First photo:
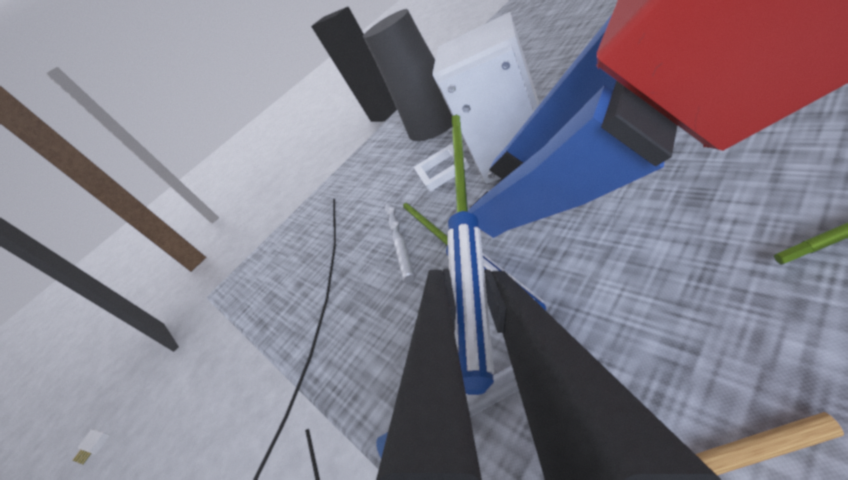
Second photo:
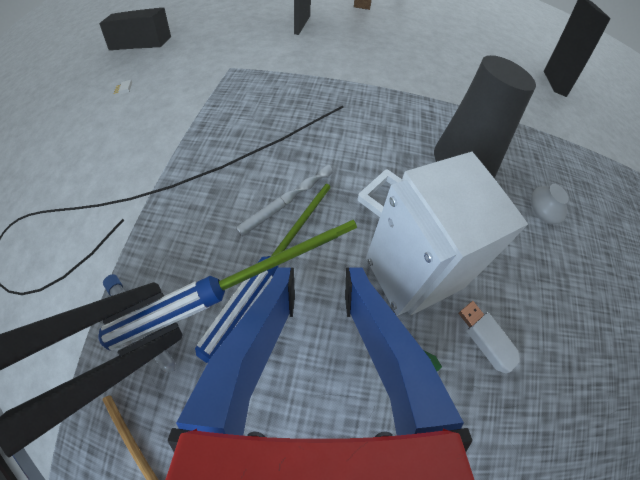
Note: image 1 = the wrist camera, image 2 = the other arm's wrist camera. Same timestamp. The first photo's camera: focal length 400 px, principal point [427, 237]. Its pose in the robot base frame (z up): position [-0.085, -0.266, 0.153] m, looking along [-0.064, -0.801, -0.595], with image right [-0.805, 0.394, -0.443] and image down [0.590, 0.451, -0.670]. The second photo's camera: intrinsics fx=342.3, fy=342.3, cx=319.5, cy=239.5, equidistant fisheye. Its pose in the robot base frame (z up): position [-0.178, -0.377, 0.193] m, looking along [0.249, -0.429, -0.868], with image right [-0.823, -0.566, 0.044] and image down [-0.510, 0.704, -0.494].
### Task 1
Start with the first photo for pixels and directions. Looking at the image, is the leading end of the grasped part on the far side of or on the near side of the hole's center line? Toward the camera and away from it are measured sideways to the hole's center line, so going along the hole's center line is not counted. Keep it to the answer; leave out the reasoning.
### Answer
Near side
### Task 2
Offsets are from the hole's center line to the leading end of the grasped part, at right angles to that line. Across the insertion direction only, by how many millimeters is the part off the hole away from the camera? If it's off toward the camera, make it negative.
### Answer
-4.2 mm
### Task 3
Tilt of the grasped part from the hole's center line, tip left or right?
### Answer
Left
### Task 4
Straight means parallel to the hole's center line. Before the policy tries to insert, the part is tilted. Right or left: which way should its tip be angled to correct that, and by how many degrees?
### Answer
Right, 5 degrees
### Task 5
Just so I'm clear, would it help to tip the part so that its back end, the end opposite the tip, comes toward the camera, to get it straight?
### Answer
Yes
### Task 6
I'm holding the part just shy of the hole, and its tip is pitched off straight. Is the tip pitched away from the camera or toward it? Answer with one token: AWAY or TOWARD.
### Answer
TOWARD
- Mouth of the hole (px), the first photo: [466, 108]
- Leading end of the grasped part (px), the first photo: [456, 117]
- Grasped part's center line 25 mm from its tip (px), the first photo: [458, 149]
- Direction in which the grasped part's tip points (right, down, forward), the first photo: [0.00, -0.81, 0.59]
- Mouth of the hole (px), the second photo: [390, 222]
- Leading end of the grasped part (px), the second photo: [355, 223]
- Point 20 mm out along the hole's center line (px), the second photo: [354, 236]
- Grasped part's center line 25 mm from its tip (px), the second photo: [305, 246]
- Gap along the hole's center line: 19.0 mm
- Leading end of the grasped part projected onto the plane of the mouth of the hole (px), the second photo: [390, 211]
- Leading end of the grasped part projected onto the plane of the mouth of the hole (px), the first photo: [457, 101]
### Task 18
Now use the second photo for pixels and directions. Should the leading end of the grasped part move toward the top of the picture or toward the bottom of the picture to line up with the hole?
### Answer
Down
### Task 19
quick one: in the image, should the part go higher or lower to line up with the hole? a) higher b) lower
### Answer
b
